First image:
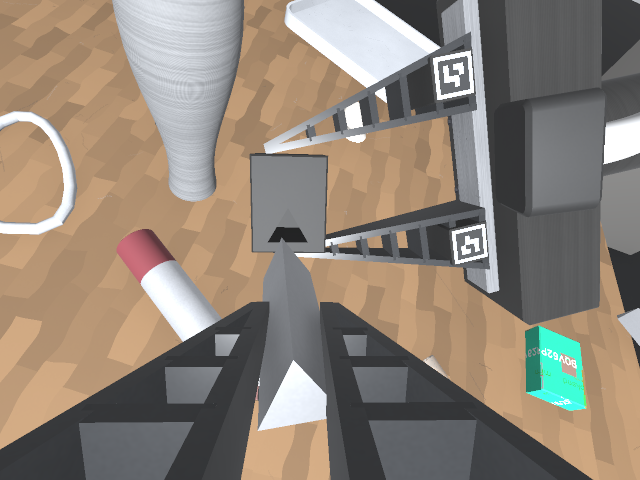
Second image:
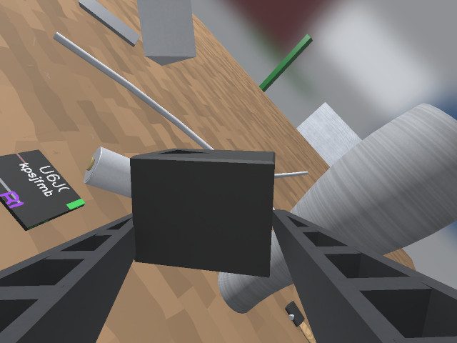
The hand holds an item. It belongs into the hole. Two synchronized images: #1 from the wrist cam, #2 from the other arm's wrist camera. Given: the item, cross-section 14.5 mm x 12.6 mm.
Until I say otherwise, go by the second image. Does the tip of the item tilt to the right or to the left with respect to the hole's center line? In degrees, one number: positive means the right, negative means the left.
6.4
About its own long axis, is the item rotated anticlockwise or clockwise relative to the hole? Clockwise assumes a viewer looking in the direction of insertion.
Anticlockwise
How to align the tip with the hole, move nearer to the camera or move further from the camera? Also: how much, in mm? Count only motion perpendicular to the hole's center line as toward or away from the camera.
Nearer, 1.8 mm
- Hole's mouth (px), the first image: x=287, y=231
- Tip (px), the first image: x=285, y=263
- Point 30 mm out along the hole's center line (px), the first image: x=286, y=253
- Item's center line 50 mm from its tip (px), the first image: x=296, y=375
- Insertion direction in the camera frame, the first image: [-0.07, -0.24, 0.97]
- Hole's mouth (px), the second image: x=181, y=152
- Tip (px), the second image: x=168, y=59
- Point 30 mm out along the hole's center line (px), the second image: x=180, y=46
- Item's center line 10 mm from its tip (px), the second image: x=163, y=21
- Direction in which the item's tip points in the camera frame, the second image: [0.09, 0.97, 0.21]
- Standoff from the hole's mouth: 26.6 mm
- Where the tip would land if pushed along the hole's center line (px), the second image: x=169, y=151
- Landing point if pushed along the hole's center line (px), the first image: x=287, y=241
